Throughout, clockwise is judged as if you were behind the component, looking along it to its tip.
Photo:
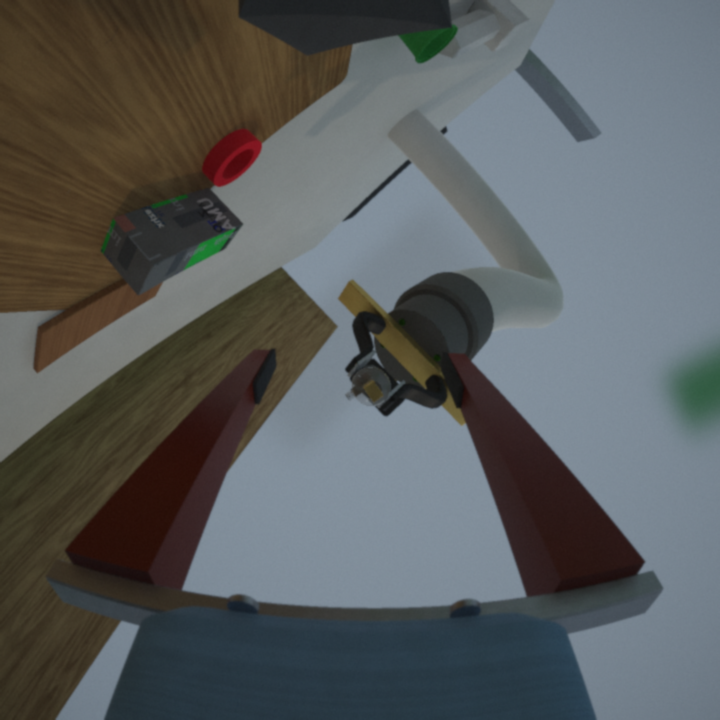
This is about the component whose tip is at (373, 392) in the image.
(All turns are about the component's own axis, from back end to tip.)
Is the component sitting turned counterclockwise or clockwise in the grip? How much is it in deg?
Counterclockwise, 8°
